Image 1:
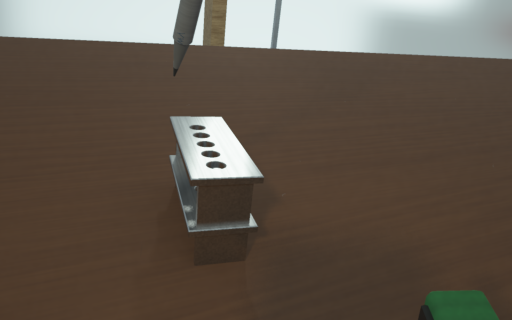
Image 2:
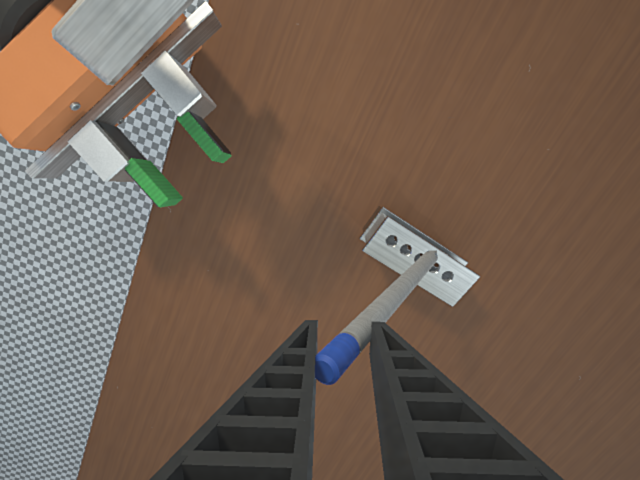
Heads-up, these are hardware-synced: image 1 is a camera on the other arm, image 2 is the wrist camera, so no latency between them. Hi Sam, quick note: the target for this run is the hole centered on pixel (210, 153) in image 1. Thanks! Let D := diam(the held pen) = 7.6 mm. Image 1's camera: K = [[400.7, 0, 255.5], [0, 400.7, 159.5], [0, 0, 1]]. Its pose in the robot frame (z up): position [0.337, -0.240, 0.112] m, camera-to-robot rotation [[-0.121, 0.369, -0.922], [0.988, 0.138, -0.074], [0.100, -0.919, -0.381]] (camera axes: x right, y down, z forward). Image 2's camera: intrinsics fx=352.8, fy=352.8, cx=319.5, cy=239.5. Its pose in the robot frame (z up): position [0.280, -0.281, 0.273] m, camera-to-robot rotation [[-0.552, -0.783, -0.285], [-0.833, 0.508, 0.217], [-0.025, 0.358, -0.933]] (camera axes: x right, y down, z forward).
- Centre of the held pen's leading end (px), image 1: (174, 75)
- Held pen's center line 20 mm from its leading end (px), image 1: (183, 34)
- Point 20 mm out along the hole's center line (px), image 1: (213, 111)
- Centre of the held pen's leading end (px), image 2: (436, 250)
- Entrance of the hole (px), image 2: (406, 250)
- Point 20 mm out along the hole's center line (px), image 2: (412, 261)
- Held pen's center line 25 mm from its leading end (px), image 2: (428, 259)
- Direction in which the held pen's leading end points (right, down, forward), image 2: [0.47, -0.16, 0.87]
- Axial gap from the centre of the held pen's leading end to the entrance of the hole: 3.5 cm
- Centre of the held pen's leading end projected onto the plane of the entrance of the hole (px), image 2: (422, 231)
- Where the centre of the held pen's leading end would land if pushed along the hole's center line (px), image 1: (172, 154)
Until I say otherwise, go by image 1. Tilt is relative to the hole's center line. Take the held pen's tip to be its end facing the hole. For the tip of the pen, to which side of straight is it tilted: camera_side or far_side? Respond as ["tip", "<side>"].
["tip", "far_side"]
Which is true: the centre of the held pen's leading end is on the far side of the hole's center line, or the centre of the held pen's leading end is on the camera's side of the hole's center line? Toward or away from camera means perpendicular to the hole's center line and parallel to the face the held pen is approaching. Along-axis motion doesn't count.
Camera's side
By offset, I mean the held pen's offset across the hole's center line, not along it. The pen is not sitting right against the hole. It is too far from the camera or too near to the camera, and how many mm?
Too near to the camera, by 2 mm.
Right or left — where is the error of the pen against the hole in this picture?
Left
